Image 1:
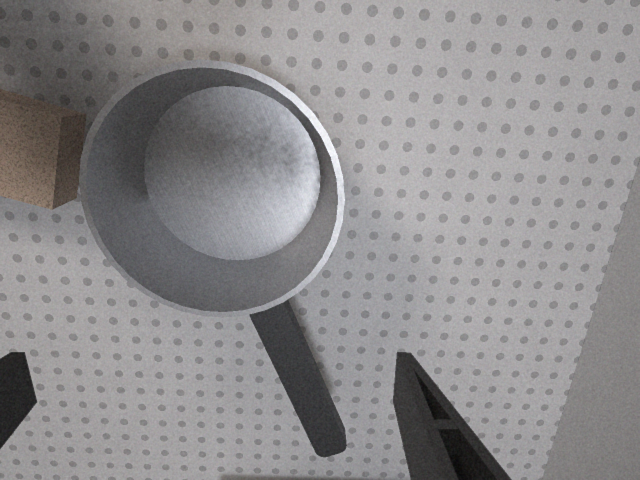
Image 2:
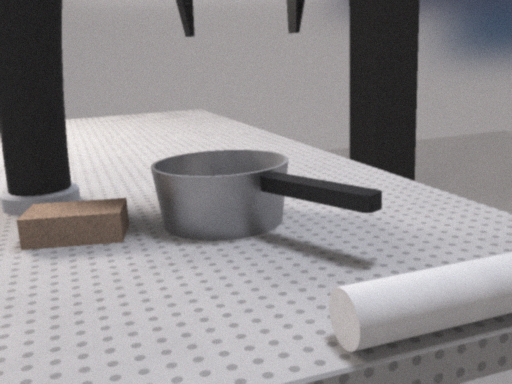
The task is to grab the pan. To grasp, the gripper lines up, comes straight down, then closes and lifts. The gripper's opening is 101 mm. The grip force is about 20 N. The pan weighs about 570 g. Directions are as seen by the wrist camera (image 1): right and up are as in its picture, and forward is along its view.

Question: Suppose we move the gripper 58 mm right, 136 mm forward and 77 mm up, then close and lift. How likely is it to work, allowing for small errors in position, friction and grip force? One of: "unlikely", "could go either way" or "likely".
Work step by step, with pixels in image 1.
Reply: Open fingertips: (282, 174) and (452, 175)
Their height above the table: 32 mm
Way in: clear.
The fingers overlap it by 31 mm from their tips.
Width at the pads: 8 mm
Once gripped, the pads press on it about 10° from head-on.
Weight: about 570 g
Center of mass: (232, 196), 64 mm horizontally from the middle of where it's gripped
The pads can hold that.
Answer: likely

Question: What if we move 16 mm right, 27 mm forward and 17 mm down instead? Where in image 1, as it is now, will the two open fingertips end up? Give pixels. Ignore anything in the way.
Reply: (130, 402) and (426, 401)

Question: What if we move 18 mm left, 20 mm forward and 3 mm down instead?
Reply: (16, 366) and (330, 366)

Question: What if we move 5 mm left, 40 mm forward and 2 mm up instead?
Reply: (90, 337) and (364, 337)

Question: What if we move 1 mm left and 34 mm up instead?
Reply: (27, 255) and (391, 256)
